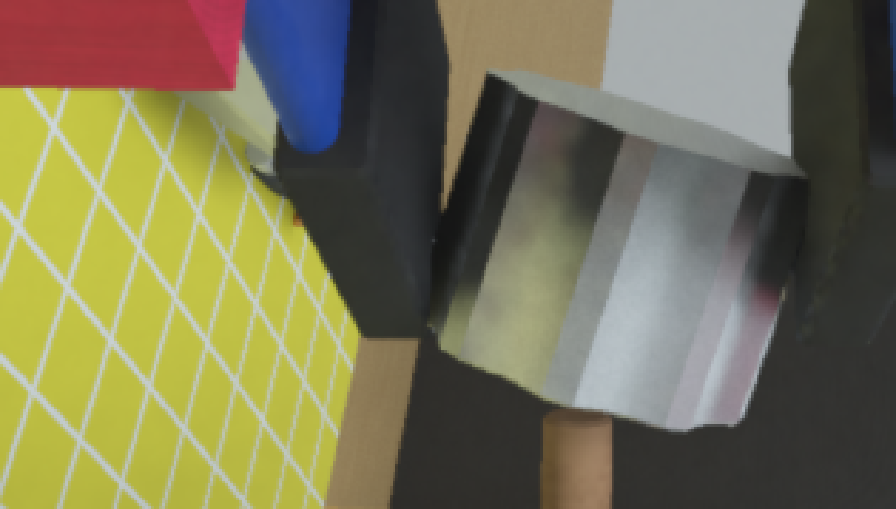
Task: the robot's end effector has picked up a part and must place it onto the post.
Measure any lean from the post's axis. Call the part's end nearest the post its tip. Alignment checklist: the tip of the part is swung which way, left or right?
left

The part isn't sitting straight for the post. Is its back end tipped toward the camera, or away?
Toward
